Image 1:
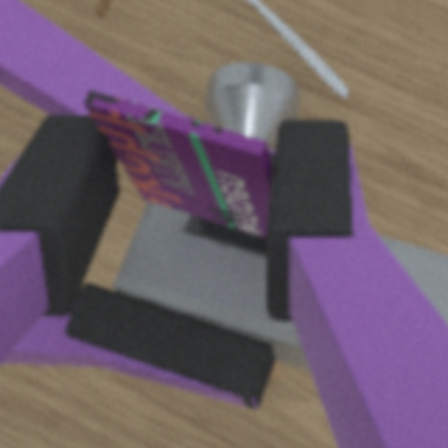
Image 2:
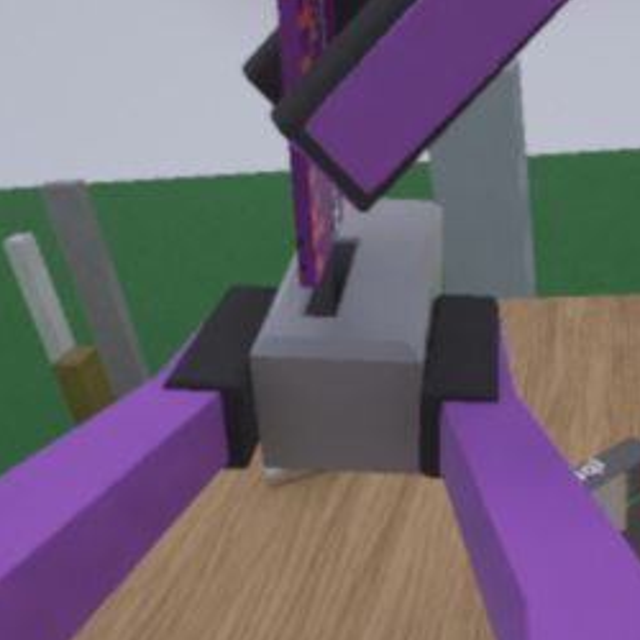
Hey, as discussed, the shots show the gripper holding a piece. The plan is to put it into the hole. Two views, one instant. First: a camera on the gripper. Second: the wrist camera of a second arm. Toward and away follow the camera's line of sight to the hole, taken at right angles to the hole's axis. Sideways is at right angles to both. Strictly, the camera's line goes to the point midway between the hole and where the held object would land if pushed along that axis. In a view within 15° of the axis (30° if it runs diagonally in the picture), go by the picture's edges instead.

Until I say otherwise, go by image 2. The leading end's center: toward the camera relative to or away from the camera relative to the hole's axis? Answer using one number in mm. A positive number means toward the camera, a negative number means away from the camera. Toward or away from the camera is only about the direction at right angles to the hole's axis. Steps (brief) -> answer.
Image 2: leading end at x=323, y=250, hole at x=332, y=273
Image 1: leading end at x=216, y=215, hole at x=263, y=241
Let g be the gap along the axis, d the offset away from image 2's camera, and s the offset to the right in image 2
s ≈ -1.0 mm
In image 2 it looks 3.0 mm out along the axis: 0.91 g + 0.4 d = 3.0
In image 1 it looks -5.5 mm across the axis (right is positive): 0.87 d - 0.49 s = -5.5
Solving: g = 6.3 mm, d = -6.9 mm
Answer: 6.9
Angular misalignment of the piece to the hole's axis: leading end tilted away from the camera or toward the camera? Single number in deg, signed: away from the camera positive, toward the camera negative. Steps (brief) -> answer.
Leading end at x=323, y=250
20 mm back along its center line: x=313, y=90
If it were straight, that would be at x=313, y=90
The difference has a component of 0.1 px away from the camera
At about 2.16 px/mm, that's 0.1 / 2.16 = 0.0 mm
Its back end leans asin(0.0 / 20) = 0° that way
Answer: 0
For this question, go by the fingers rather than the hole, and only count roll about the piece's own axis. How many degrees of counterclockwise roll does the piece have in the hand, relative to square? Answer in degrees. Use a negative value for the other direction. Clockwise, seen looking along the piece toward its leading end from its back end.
-18
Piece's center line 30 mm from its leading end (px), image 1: x=176, y=128
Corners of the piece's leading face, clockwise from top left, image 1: x=148, y=188, x=291, y=232, x=286, y=244, x=143, y=200
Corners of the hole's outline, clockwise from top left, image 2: x=330, y=237, x=358, y=238, x=334, y=315, x=301, y=314
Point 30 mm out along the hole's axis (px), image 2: x=318, y=43
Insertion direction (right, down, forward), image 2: [-0.03, 0.80, 0.60]
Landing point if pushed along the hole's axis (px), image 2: x=326, y=294
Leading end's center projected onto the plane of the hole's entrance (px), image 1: x=223, y=230
